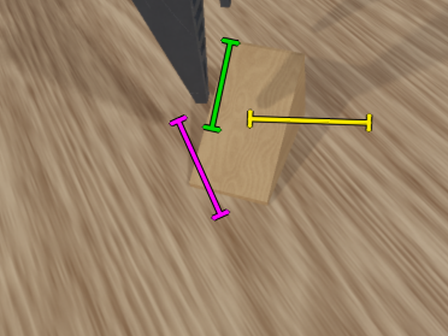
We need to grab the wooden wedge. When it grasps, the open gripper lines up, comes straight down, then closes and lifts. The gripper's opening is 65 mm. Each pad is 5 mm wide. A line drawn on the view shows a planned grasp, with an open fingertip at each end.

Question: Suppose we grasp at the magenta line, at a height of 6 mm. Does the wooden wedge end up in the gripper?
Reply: No
